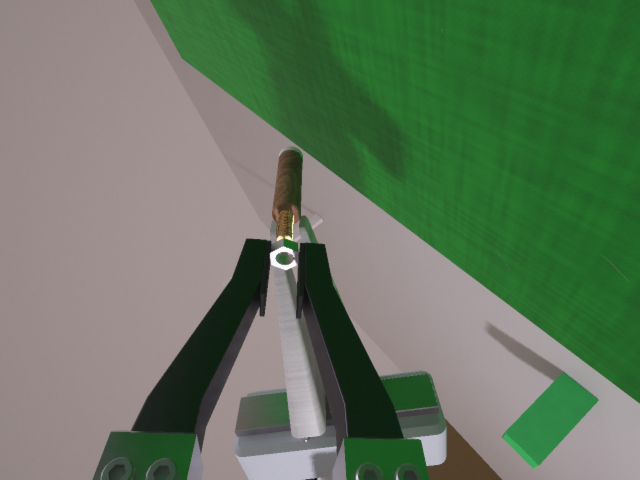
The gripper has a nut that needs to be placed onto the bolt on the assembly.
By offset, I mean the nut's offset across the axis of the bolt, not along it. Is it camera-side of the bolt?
Yes.
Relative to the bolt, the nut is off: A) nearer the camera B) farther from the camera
A
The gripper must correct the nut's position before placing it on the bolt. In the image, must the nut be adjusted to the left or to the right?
To the left
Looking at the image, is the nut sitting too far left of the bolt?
No
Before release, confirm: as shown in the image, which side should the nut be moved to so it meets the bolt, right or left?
Left
